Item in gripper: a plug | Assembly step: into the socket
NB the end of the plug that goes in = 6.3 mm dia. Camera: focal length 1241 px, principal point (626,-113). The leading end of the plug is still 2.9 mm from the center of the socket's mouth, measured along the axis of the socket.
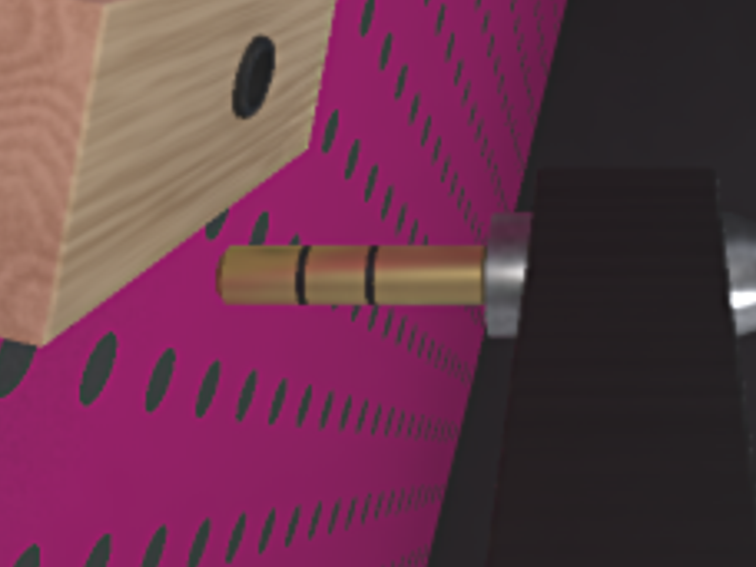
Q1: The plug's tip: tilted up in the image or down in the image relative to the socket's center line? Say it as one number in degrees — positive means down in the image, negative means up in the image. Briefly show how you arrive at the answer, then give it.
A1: Tip at (221,274)
50 mm back along its center line: (672,274)
If it were straight, that would be at (663,376)
The difference has a component of 101.3 px up in the image
At about 9.63 px/mm, that's 101.3 / 9.63 = 10.5 mm
Its tail end leans asin(10.5 / 50) = 12° that way, so its tip points down in the image
Answer: 12
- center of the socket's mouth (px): (259,78)
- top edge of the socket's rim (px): (268,48)
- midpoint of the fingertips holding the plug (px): (626,254)
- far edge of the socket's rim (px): (268,82)
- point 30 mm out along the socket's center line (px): (507,132)
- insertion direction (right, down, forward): [-0.98, -0.20, 0.07]
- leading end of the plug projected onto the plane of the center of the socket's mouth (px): (197,268)
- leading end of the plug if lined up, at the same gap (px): (282,83)
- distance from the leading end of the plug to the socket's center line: 21.9 mm
